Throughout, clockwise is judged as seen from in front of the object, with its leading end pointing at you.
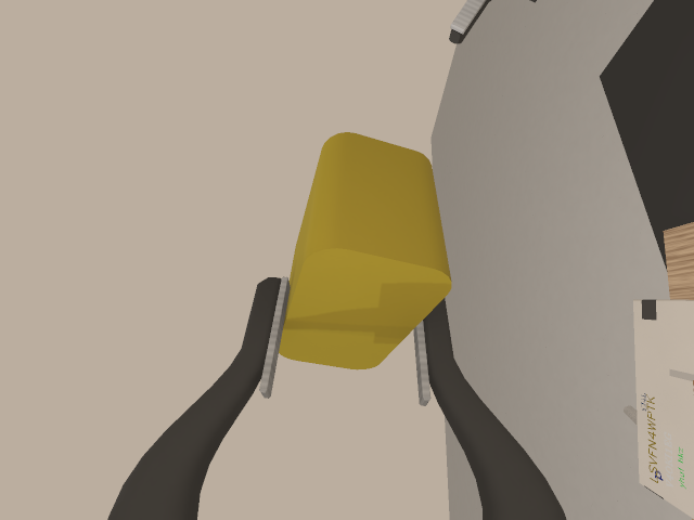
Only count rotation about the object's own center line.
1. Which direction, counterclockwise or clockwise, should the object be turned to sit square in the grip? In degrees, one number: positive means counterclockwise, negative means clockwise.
-16
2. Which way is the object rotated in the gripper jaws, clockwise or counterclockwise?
Counterclockwise
